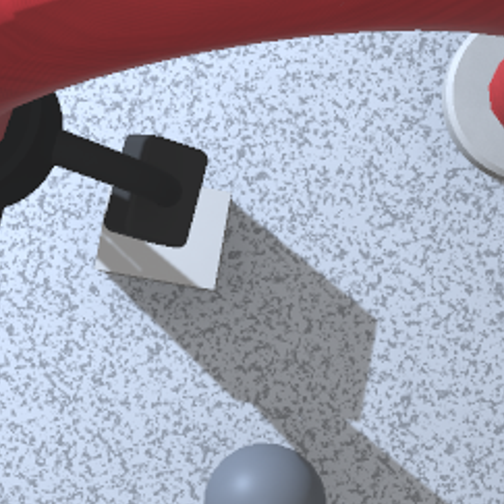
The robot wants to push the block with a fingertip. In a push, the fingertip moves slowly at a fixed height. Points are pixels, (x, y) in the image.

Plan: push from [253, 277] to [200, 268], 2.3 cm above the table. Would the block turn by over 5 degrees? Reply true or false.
true
